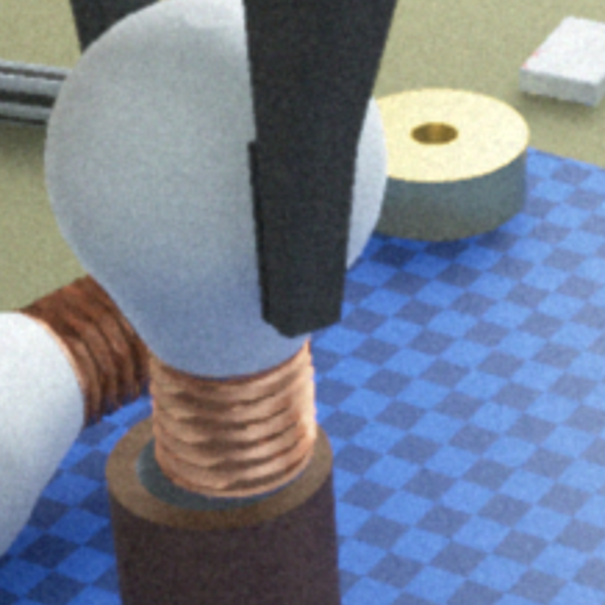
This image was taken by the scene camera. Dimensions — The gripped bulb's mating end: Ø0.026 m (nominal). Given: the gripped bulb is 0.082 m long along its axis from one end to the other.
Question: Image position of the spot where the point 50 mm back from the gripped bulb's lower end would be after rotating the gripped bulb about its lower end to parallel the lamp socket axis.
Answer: (215, 191)
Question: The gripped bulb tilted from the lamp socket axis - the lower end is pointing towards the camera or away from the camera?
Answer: Away
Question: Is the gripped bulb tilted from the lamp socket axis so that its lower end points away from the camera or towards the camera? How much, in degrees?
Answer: Away, 3 degrees
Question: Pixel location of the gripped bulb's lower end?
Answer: (236, 454)
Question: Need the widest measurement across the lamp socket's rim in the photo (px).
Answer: 167 px
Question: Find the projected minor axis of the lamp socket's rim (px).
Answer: 96 px
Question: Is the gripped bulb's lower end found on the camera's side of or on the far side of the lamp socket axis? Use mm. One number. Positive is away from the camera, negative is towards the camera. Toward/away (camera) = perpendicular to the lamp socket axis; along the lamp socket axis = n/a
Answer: -7.1
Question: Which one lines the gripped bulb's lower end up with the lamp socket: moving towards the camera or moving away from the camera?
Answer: Away
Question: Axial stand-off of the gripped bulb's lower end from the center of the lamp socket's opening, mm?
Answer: 6.1 mm
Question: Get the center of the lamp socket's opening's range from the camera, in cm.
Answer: 43.0 cm
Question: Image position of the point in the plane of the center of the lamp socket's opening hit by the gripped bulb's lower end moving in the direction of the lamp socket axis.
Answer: (239, 484)
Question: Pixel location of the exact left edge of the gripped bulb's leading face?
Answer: (163, 460)
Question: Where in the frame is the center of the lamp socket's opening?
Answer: (220, 460)
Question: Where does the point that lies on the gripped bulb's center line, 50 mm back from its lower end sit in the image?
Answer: (220, 198)
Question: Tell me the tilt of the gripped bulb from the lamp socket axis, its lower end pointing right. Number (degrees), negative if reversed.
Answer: -1
